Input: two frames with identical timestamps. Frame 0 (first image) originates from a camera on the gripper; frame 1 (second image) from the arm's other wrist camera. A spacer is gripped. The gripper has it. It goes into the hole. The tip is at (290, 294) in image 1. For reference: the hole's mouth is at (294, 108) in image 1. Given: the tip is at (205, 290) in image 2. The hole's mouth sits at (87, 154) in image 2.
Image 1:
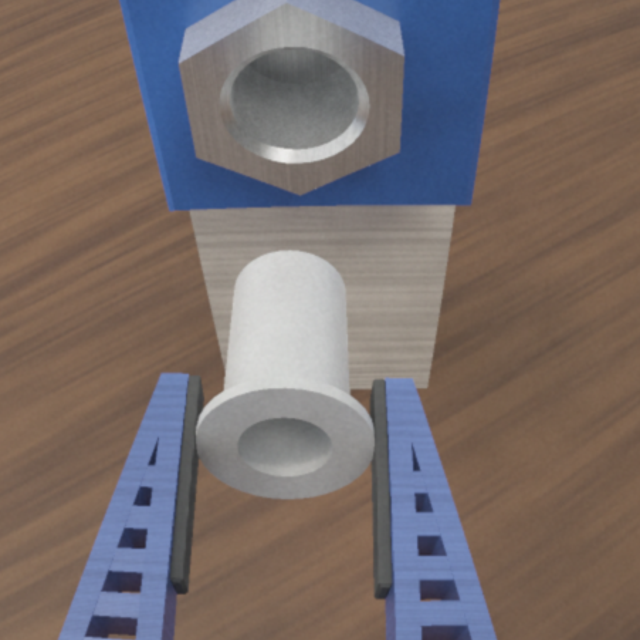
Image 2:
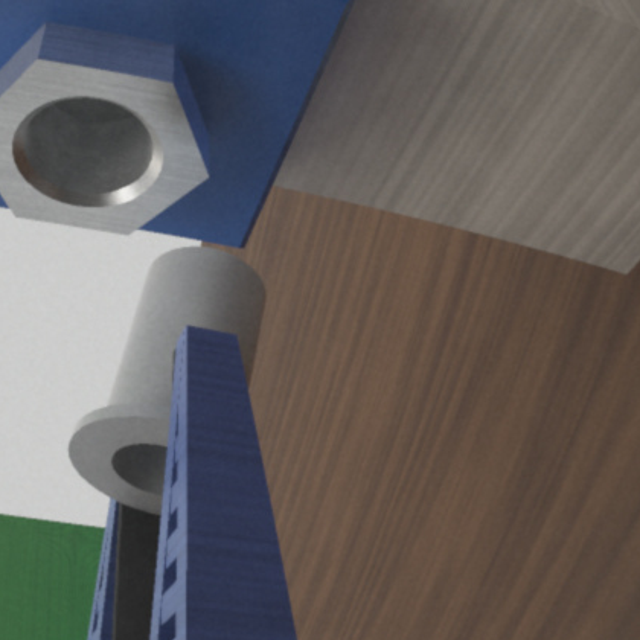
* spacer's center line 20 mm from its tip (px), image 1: (287, 379)
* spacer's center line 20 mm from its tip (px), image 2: (180, 391)
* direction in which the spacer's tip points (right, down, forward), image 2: [0.21, -0.81, 0.55]
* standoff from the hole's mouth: 24.4 mm
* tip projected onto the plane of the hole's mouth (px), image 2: (206, 182)
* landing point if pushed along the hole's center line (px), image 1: (292, 195)
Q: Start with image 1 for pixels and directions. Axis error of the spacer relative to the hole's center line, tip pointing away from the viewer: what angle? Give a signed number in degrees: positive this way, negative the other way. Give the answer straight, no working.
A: +10
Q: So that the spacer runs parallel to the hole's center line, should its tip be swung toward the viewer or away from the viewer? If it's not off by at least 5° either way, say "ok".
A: toward
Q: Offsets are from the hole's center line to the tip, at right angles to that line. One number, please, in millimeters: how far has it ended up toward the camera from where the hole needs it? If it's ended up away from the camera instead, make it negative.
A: -21.5 mm
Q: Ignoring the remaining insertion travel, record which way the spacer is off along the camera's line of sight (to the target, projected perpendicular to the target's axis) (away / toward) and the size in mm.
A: Away, 21.5 mm
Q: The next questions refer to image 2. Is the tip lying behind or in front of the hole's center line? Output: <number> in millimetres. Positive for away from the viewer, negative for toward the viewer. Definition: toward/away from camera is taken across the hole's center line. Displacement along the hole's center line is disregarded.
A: +4.7
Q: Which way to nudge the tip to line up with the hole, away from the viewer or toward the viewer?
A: toward
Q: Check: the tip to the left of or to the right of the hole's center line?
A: right
